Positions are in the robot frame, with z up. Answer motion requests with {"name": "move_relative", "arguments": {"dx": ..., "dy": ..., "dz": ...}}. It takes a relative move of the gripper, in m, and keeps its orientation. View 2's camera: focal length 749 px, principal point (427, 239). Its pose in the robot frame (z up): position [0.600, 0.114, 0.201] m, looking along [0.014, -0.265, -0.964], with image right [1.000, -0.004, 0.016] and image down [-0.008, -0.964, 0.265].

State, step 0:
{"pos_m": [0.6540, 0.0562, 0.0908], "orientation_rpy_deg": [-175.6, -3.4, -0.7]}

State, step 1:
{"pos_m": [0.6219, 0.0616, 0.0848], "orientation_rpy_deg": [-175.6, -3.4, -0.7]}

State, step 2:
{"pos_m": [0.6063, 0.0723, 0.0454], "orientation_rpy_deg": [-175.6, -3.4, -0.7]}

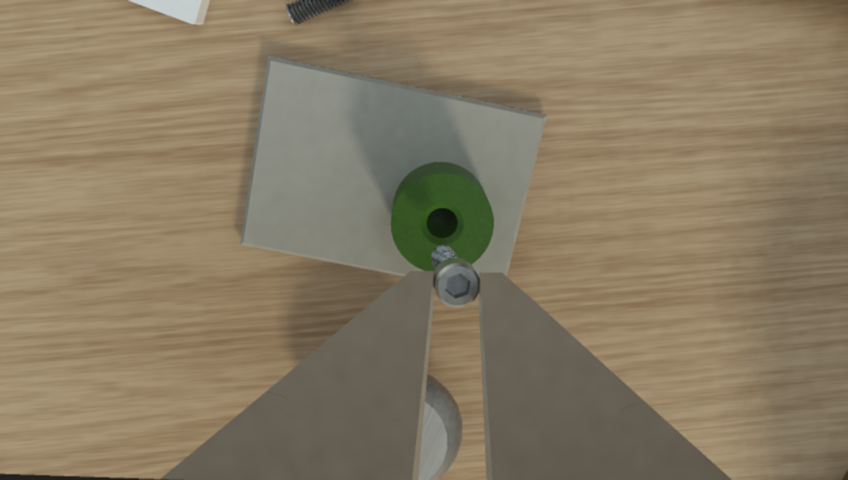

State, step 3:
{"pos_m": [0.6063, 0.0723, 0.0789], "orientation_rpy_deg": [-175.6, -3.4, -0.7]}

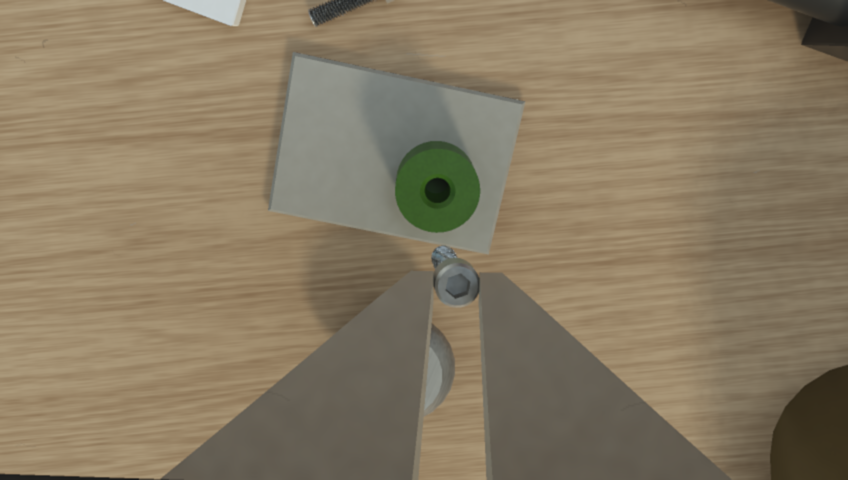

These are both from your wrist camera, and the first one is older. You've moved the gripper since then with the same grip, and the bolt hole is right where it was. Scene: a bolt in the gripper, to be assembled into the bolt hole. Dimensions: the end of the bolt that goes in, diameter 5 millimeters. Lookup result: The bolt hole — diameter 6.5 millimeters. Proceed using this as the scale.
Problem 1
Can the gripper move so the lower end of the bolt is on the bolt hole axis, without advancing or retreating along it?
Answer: {"name": "move_relative", "arguments": {"dx": 0.0001, "dy": 0.0049, "dz": 0.0000}}

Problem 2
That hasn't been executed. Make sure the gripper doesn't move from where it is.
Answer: {"name": "move_relative", "arguments": {"dx": 0.0000, "dy": 0.0000, "dz": 0.0000}}
